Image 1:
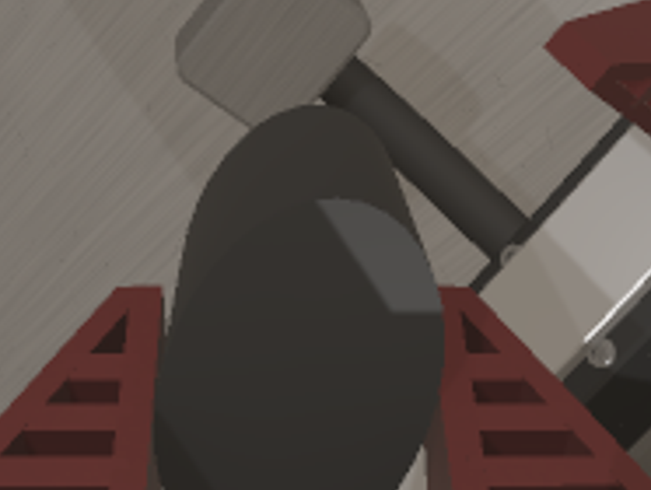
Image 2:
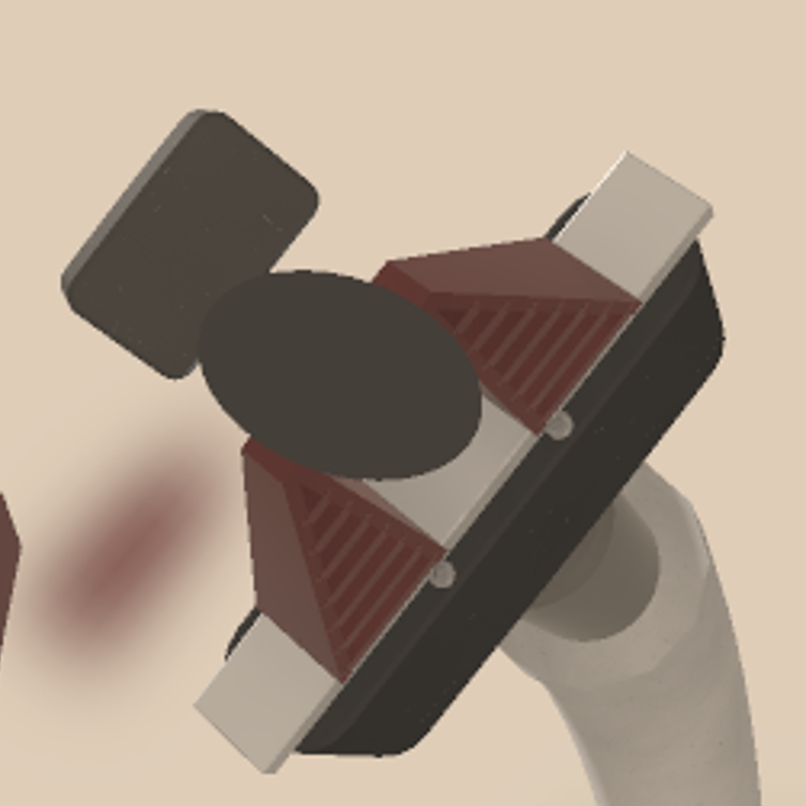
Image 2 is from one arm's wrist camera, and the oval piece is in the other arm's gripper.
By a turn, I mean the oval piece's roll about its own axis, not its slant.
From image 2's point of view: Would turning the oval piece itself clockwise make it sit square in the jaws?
yes
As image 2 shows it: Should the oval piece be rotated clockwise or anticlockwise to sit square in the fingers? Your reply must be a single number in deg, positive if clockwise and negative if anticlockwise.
17
